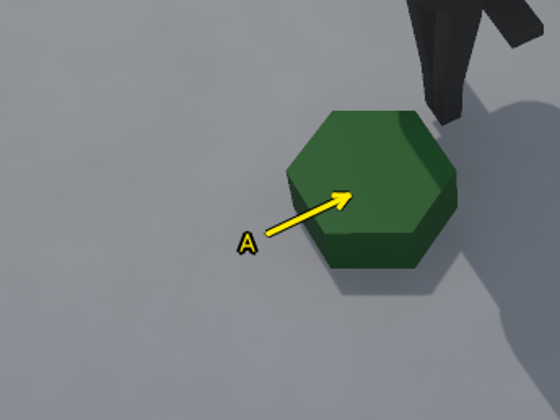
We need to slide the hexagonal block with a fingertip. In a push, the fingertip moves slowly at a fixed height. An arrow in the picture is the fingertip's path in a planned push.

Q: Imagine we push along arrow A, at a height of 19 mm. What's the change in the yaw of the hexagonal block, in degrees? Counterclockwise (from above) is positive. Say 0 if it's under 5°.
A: 0

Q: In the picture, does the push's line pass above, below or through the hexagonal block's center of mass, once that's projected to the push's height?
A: Through it

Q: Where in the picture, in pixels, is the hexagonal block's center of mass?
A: (373, 189)

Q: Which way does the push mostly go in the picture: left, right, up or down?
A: right

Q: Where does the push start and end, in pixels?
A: From (268, 233) to (348, 195)
